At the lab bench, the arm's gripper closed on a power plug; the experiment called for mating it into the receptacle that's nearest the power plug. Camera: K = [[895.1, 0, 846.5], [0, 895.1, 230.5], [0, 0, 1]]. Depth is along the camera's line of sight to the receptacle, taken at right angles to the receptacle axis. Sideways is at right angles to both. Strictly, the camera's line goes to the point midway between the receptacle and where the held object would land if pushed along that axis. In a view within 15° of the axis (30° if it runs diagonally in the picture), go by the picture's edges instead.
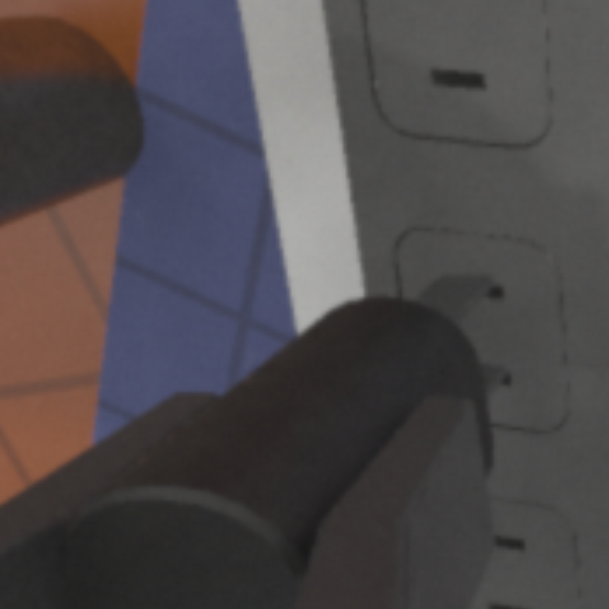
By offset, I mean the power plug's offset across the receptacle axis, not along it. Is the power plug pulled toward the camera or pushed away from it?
pulled
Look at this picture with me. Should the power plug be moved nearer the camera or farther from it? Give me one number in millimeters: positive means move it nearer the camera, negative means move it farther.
-2.3 mm
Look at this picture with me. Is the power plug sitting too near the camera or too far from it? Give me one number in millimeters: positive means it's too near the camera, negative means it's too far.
+2.3 mm
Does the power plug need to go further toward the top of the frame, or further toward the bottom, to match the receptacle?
Further toward the bottom
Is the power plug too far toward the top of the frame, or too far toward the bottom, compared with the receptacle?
Too far toward the top
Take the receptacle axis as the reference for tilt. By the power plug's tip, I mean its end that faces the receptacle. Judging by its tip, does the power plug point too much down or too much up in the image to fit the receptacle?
up
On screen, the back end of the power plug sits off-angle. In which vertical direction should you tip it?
Up
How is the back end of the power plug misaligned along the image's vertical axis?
Tilted down
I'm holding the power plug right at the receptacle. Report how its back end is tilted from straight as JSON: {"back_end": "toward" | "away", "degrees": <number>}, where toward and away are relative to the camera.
{"back_end": "toward", "degrees": 5.1}
